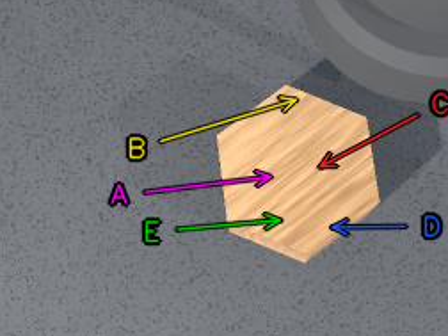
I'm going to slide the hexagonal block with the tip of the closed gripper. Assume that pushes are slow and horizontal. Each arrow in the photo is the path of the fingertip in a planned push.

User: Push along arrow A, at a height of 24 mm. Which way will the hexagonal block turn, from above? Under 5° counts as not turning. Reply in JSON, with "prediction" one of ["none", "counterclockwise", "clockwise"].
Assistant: {"prediction": "none"}
